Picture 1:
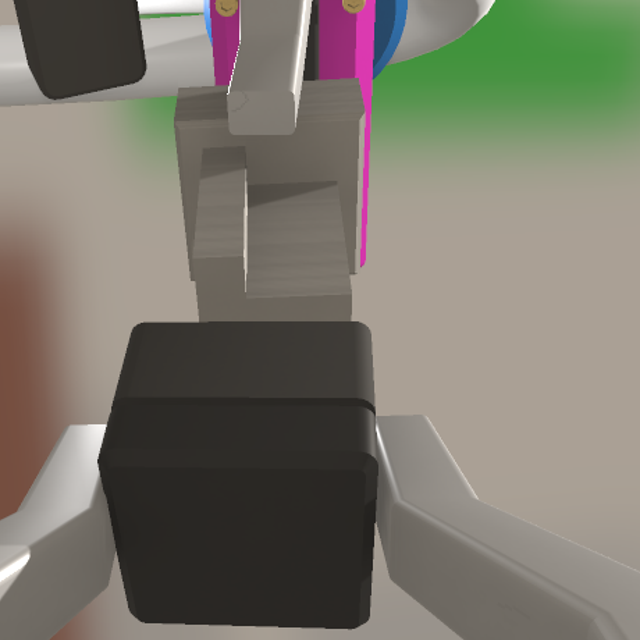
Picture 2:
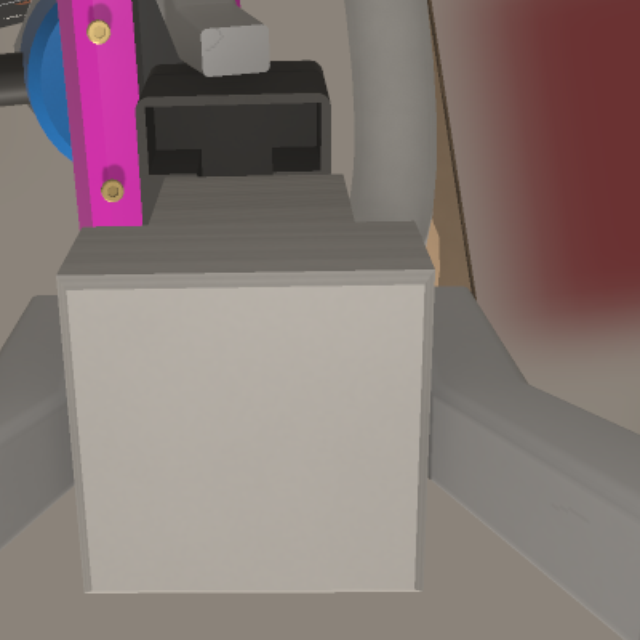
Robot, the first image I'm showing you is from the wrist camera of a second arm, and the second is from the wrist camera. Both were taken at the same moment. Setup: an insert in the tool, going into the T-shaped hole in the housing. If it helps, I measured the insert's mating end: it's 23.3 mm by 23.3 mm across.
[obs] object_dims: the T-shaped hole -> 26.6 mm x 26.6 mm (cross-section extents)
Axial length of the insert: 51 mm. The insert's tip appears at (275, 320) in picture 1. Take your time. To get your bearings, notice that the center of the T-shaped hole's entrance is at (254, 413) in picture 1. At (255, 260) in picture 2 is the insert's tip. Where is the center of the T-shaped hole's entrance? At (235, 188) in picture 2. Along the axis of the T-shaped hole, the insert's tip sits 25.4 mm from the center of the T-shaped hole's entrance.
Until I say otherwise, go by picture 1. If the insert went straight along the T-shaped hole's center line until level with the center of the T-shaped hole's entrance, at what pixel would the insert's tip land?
(266, 431)
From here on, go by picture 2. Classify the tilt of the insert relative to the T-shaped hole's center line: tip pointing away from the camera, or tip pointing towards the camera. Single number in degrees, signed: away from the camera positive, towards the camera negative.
3
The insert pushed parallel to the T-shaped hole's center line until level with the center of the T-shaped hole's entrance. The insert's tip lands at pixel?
(255, 197)
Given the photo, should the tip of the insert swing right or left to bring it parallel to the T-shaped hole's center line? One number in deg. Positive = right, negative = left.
-1
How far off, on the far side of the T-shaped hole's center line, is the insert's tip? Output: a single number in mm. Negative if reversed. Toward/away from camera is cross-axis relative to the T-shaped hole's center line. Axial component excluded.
1.4
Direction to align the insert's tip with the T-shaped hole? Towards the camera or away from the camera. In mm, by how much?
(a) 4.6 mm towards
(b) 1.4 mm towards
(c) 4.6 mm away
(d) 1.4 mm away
b
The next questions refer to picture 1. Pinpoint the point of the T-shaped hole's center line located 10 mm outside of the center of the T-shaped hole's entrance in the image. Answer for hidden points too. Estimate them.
(258, 366)
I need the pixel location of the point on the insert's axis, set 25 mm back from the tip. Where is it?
(272, 234)
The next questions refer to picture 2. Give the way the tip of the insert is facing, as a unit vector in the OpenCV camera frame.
[0.03, -0.34, 0.94]
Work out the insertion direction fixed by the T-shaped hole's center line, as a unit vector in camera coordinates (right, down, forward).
[0.02, -0.40, 0.92]
